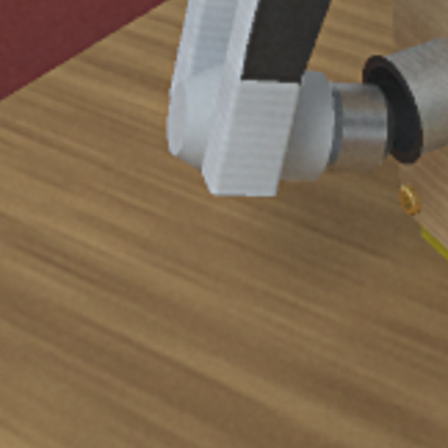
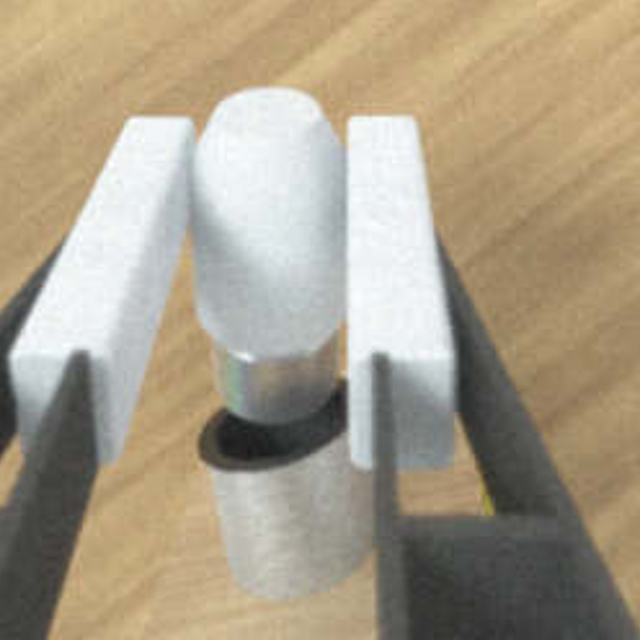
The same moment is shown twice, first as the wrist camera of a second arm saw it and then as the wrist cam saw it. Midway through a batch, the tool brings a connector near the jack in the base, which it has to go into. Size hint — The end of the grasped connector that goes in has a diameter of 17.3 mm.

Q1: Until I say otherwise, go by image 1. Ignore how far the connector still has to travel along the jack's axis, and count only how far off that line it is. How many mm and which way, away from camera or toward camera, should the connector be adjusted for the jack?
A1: 2.0 mm toward the camera.
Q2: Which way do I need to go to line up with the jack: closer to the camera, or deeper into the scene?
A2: Closer to the camera.
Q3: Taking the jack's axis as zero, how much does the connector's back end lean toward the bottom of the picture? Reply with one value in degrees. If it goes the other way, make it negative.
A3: -22
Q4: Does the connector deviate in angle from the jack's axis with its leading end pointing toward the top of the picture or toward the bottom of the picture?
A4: down
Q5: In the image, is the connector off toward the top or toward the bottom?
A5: Bottom
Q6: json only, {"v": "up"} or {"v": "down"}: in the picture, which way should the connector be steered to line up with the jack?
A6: {"v": "up"}
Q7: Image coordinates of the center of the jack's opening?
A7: (391, 109)
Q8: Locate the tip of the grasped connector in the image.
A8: (382, 129)
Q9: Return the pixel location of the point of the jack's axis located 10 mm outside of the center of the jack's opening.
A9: (346, 126)
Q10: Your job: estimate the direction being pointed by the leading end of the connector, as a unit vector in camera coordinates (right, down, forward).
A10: [0.92, 0.10, 0.39]
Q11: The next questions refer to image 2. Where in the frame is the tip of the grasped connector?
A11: (277, 386)
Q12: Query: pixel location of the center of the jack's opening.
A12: (279, 418)
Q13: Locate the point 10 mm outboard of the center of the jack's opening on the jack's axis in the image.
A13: (262, 340)
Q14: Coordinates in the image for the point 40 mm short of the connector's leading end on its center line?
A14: (266, 117)
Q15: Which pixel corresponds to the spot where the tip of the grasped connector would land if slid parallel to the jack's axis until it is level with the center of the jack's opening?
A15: (281, 404)
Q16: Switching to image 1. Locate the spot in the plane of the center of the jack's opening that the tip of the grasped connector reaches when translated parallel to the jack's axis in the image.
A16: (392, 125)
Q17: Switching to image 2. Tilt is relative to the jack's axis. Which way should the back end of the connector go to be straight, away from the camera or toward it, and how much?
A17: Away from the camera, 20 degrees.
